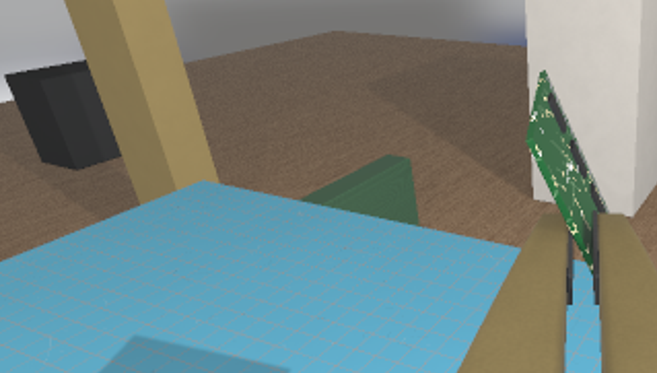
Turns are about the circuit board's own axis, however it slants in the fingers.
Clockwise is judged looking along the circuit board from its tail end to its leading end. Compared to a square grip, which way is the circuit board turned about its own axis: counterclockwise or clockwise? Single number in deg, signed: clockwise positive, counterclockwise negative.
-22
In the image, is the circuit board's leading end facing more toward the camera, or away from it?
away
